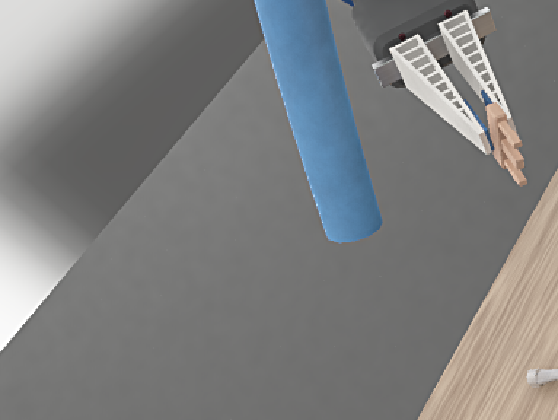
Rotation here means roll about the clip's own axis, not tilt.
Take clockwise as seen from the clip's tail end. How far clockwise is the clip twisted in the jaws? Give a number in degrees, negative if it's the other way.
-9.8
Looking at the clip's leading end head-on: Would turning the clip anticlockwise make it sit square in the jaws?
Yes
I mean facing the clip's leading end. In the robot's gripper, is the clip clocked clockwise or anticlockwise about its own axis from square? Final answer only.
Clockwise
